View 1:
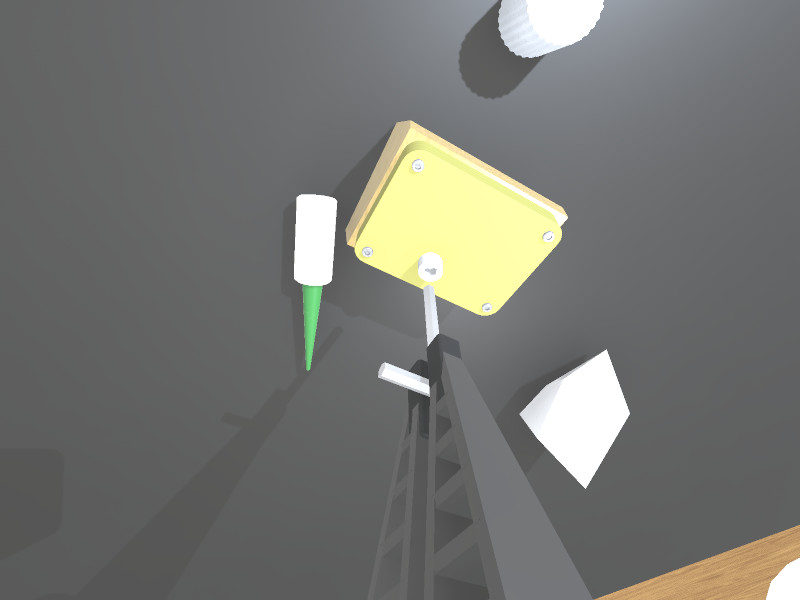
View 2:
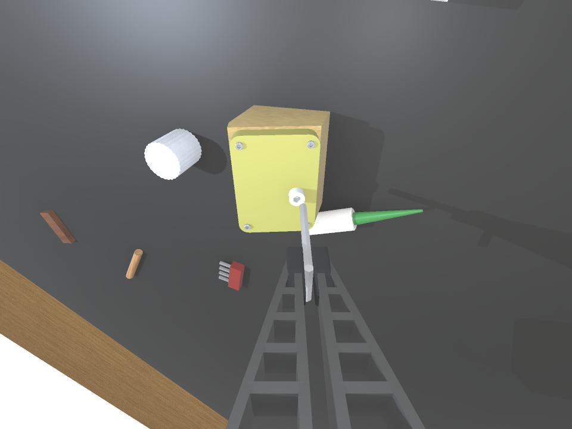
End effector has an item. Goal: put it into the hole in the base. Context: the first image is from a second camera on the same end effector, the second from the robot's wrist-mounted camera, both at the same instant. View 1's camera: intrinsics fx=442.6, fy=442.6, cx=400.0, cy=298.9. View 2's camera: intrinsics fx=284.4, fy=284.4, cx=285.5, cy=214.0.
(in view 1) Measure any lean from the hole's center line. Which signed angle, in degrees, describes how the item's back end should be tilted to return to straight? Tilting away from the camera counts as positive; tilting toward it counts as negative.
+2°
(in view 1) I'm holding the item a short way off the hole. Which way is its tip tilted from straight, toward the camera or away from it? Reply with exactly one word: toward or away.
away
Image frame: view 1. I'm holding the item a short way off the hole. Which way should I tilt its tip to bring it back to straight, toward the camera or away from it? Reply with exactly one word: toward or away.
toward
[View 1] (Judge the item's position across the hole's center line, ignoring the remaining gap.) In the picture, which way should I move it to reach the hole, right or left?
right
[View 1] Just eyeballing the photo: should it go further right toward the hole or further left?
It should go further right.
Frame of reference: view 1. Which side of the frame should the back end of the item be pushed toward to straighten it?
Left
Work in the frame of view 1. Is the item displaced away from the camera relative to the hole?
Yes
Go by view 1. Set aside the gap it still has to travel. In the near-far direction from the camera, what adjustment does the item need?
Move it nearer the camera.
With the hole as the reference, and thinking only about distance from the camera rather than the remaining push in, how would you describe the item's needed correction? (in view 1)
Closer to the camera
